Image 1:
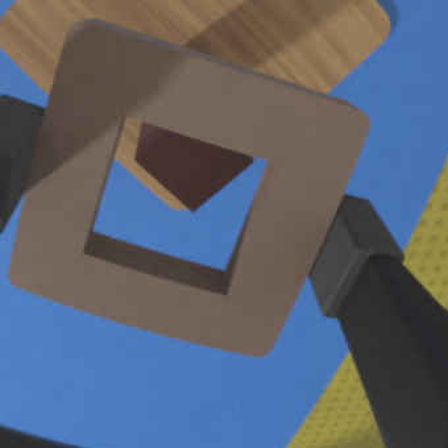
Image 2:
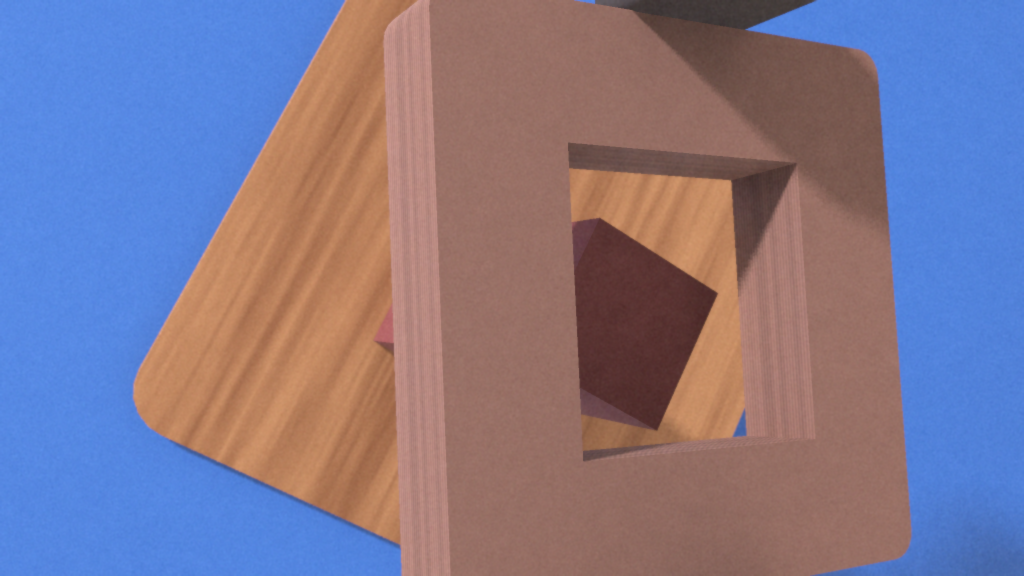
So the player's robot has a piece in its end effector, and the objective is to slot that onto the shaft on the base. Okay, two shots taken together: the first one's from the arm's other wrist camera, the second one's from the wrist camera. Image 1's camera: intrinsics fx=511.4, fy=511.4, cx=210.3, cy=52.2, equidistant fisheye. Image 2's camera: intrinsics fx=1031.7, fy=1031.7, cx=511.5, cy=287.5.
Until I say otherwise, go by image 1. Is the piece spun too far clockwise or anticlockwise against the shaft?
anticlockwise
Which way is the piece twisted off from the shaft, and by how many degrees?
Counterclockwise, 28°
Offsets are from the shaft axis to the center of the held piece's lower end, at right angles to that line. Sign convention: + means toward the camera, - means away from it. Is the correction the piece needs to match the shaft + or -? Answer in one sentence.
The correction is +.
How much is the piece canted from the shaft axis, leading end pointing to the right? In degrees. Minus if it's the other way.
2
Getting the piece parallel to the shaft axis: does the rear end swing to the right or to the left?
Right
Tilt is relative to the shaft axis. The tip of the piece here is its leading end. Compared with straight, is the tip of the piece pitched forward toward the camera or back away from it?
The tip is pitched back away from the camera.
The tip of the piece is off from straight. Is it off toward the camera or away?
away
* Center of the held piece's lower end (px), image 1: (179, 192)
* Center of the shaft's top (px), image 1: (194, 161)
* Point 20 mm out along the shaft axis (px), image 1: (197, 211)
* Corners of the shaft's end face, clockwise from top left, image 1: (134, 160), (196, 105), (254, 162), (193, 212)
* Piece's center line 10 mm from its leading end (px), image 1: (177, 212)
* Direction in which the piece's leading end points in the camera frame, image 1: [-0.02, -0.11, 0.99]
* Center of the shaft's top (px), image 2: (628, 325)
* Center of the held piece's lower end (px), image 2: (635, 307)
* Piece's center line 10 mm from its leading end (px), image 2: (698, 299)
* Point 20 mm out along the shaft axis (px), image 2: (734, 329)
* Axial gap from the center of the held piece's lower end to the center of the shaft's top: 7.9 mm
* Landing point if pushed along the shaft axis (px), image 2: (599, 307)
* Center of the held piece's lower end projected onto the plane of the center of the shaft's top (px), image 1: (179, 174)
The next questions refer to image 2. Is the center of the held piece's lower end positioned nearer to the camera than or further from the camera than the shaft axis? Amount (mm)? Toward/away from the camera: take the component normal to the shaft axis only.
Nearer, 3.8 mm
